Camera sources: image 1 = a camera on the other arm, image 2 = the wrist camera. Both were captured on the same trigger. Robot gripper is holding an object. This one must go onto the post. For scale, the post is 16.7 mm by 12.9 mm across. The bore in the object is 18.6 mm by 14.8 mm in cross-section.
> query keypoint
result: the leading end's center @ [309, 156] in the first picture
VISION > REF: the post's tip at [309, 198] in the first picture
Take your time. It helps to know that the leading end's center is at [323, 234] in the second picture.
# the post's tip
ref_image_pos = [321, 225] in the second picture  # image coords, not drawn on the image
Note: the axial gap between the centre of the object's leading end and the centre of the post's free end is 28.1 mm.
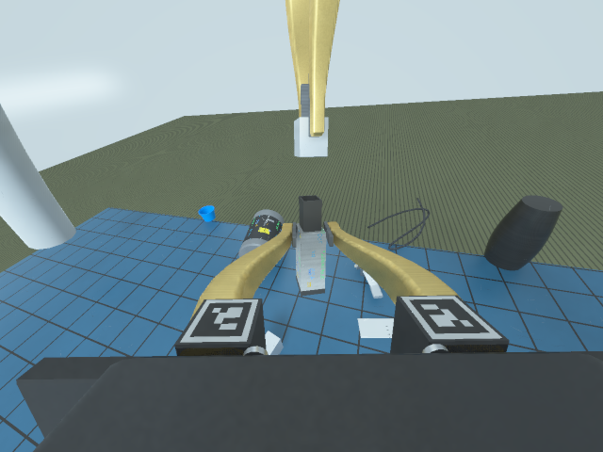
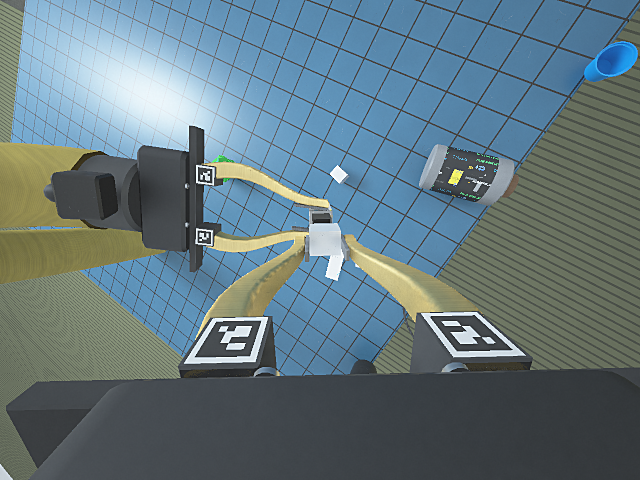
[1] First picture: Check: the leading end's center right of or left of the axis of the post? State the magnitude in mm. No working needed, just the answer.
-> 0 mm
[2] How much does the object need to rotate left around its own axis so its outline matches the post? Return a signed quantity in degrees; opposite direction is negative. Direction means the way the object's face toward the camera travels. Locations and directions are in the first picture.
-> 0
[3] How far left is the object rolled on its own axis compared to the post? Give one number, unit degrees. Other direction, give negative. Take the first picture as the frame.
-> 0
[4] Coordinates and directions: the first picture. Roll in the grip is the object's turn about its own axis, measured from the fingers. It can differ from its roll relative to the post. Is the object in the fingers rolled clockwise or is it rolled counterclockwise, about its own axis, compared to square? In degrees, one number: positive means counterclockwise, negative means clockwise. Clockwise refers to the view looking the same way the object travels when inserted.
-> 0
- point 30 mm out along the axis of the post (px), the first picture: [309, 153]
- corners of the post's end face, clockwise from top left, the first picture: [298, 196], [315, 195], [322, 200], [303, 201]
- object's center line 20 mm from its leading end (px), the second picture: [324, 242]
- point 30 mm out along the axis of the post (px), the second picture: [323, 235]
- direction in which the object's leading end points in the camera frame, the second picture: [0.00, -0.28, 0.96]
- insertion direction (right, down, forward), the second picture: [0.00, -0.28, 0.96]
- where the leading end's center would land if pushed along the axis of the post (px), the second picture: [321, 225]
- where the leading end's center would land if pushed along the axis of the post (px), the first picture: [309, 198]
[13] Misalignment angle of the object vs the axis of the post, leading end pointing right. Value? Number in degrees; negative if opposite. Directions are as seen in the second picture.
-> 0
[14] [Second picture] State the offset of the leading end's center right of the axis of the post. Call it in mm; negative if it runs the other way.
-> 0
